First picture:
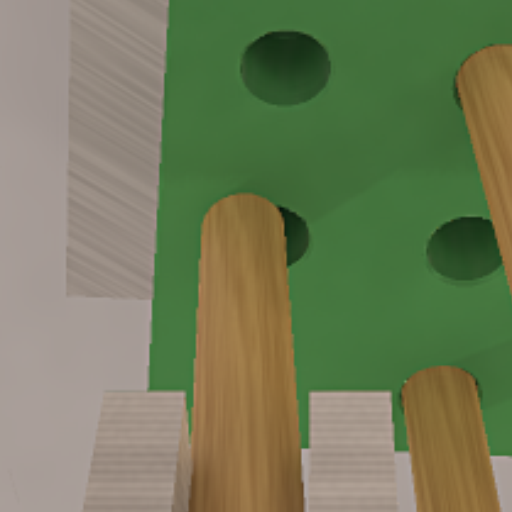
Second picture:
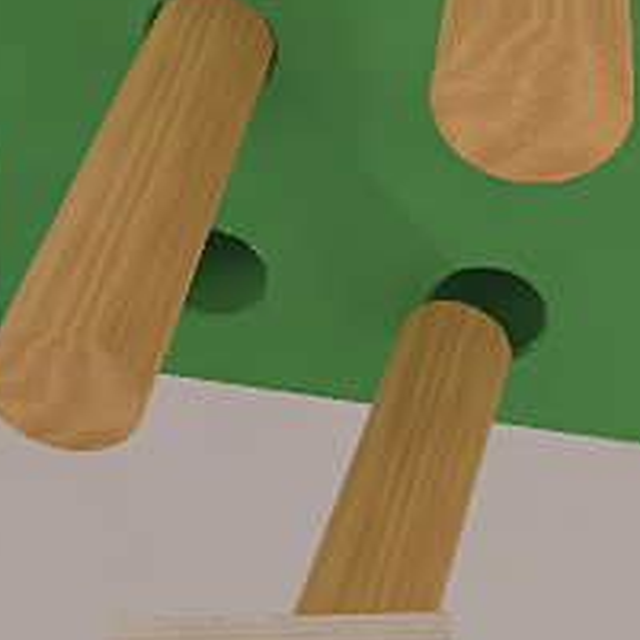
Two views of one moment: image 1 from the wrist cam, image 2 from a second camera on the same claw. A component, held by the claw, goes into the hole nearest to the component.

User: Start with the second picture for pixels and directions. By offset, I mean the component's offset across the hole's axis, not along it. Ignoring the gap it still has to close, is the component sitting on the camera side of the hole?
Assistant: No
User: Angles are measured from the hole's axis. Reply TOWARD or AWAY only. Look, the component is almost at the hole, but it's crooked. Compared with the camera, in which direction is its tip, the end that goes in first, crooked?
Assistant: AWAY
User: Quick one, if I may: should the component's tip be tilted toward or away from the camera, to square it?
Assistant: Toward
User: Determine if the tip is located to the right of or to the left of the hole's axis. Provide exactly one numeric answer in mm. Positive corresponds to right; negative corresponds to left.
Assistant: -2.4
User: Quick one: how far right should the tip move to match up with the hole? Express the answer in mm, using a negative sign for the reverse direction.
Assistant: 2.4
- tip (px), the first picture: (243, 229)
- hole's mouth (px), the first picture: (267, 241)
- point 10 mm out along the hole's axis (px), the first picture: (267, 308)
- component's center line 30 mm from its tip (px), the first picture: (245, 430)
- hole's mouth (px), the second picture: (487, 315)
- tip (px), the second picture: (455, 344)
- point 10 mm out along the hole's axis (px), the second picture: (478, 407)
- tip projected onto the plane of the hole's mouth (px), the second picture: (456, 337)
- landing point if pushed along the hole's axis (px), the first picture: (243, 224)
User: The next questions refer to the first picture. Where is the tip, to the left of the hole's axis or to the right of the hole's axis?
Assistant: left
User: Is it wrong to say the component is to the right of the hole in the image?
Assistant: Yes
